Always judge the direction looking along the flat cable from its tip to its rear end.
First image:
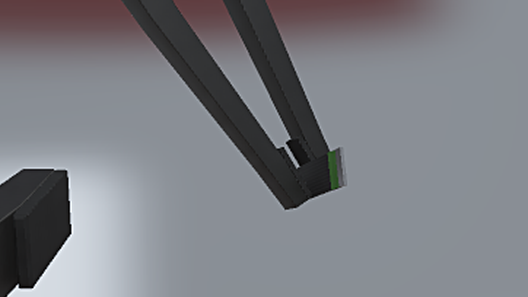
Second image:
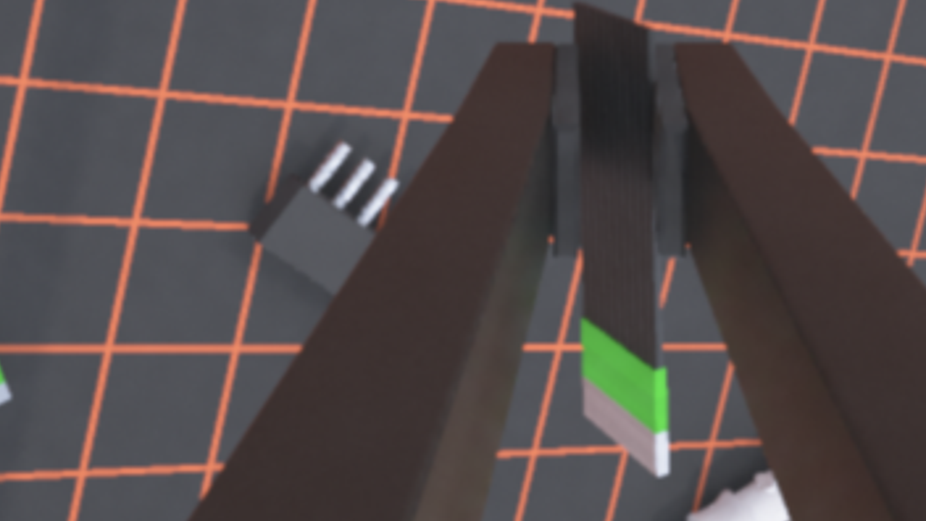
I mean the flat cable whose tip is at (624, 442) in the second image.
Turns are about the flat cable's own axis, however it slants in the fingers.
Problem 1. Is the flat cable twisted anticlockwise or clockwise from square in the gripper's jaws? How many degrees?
clockwise, 29°

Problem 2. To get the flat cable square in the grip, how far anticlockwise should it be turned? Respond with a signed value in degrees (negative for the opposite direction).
29
